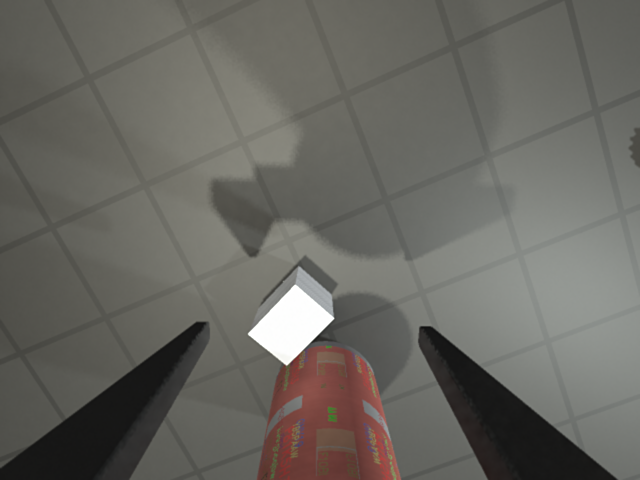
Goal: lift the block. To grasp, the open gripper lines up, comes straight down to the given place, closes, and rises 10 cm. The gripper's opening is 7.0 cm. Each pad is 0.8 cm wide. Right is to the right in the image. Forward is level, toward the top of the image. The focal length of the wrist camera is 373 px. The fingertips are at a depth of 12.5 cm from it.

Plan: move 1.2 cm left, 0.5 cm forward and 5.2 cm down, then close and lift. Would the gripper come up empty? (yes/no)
yes

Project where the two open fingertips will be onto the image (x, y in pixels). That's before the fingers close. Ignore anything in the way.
(215, 269) and (364, 273)
